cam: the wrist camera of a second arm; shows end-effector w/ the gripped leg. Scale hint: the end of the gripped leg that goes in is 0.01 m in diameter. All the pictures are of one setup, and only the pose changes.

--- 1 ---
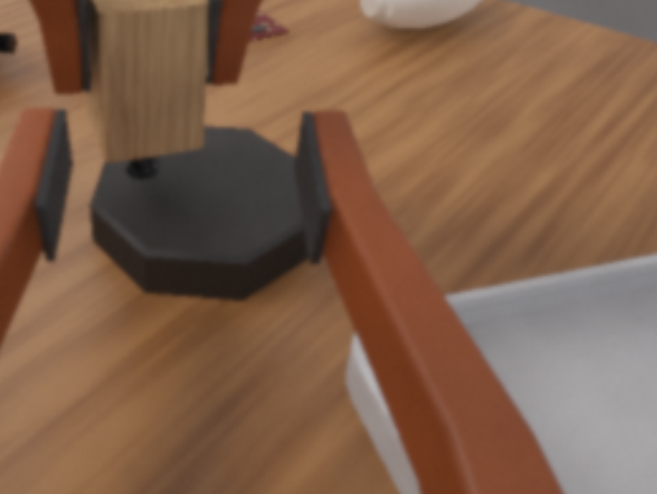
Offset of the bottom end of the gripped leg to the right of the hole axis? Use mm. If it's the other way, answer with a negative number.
0.5

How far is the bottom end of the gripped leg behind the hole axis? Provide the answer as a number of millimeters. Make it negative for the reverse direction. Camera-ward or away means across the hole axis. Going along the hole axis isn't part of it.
-7.1

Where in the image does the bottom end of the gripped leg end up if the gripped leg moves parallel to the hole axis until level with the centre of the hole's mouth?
(144, 182)

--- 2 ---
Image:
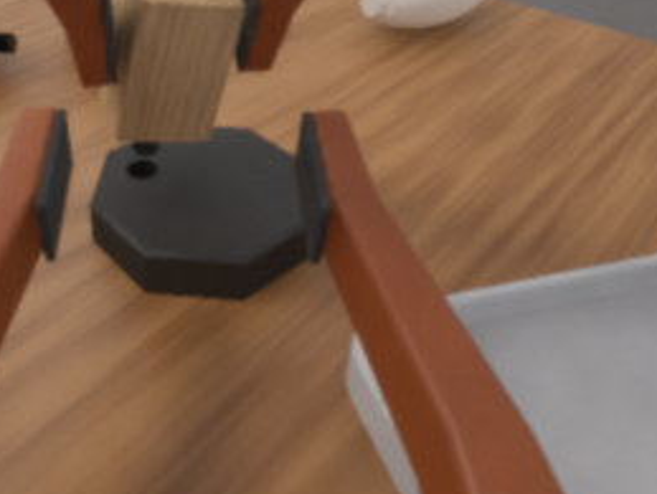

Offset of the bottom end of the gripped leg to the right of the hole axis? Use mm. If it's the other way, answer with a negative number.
0.8

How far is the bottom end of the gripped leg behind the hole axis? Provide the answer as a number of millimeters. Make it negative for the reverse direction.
-1.2

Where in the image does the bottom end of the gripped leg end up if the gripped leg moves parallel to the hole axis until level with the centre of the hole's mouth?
(144, 171)
